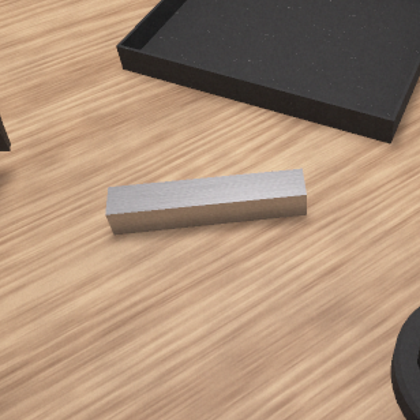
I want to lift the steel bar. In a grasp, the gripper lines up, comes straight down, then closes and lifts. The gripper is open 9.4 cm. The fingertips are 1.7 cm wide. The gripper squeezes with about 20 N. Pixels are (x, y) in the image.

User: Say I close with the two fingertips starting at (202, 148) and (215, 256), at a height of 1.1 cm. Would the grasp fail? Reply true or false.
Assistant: false
